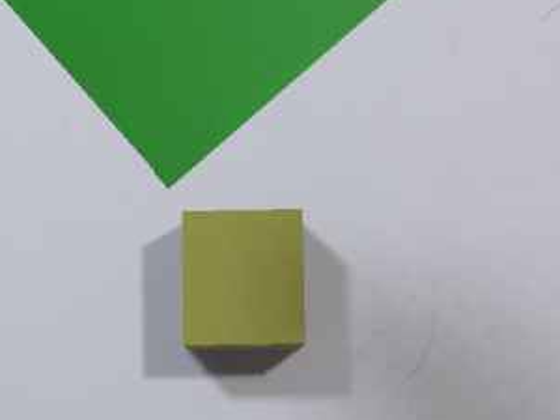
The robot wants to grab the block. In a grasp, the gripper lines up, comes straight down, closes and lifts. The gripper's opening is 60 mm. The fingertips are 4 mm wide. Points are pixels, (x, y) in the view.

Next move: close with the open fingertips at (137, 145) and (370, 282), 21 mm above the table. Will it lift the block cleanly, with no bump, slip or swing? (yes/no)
no
